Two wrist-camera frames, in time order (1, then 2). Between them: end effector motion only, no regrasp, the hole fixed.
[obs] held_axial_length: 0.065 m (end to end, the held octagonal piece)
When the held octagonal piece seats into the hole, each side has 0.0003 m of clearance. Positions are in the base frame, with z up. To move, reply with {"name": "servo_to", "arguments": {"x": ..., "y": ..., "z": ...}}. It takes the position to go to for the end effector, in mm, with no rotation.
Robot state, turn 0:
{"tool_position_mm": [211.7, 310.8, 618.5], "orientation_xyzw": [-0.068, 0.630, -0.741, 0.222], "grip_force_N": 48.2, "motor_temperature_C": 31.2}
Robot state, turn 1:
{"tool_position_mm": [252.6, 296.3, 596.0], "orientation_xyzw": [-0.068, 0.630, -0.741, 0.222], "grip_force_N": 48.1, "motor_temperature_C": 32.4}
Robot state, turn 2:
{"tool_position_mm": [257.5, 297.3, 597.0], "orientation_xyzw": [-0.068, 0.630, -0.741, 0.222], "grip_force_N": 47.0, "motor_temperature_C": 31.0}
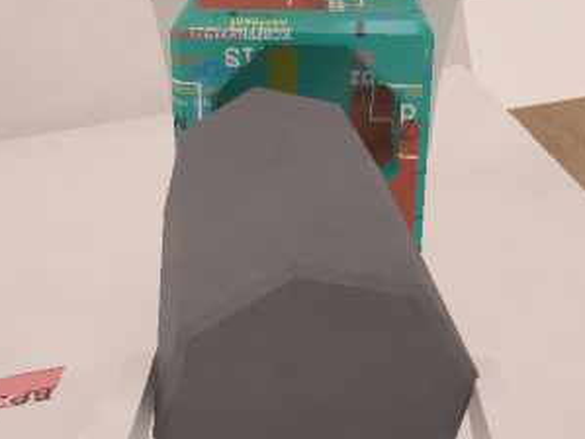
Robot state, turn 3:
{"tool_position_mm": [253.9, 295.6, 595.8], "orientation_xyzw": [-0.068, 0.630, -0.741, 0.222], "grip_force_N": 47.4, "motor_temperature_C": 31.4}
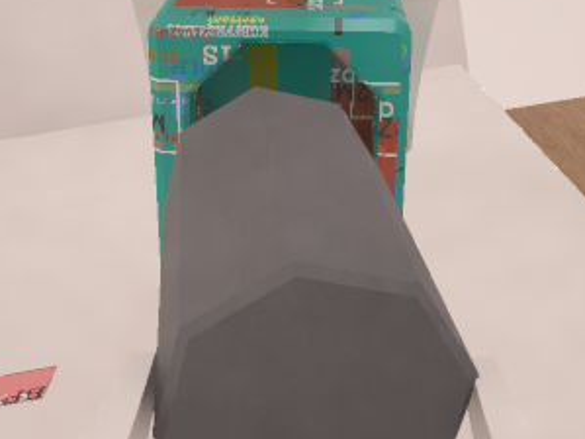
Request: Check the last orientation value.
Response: [-0.068, 0.630, -0.741, 0.222]
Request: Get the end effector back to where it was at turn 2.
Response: {"name": "servo_to", "arguments": {"x": 257.5, "y": 297.3, "z": 597.0}}
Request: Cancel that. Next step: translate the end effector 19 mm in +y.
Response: {"name": "servo_to", "arguments": {"x": 253.9, "y": 314.6, "z": 595.8}}
